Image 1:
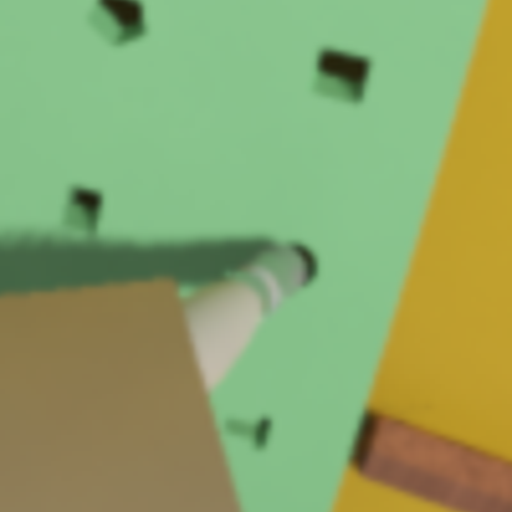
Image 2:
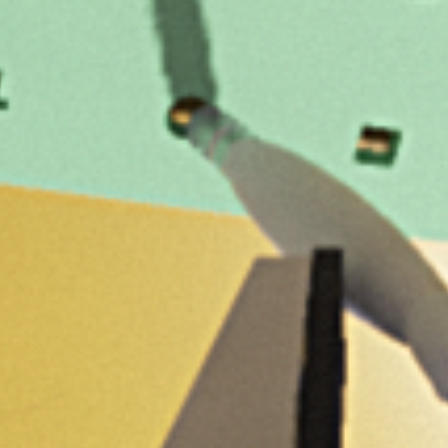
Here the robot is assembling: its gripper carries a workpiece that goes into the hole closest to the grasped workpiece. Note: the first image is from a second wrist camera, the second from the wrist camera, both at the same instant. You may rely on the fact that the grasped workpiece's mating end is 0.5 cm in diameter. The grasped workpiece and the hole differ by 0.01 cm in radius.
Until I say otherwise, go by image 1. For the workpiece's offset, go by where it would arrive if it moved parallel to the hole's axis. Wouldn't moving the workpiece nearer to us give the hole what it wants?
No
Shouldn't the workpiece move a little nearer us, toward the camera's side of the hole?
No
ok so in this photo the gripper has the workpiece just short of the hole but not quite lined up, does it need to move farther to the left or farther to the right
farther to the right
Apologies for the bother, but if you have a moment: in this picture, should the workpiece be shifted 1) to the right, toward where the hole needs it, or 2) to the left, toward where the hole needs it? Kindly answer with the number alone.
1
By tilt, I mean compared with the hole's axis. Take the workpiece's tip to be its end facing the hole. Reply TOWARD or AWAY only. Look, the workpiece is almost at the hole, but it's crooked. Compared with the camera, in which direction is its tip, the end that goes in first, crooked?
AWAY
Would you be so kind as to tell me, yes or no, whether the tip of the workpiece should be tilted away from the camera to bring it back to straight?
No
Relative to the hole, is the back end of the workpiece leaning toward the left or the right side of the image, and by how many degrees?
Toward the left side, 14 degrees
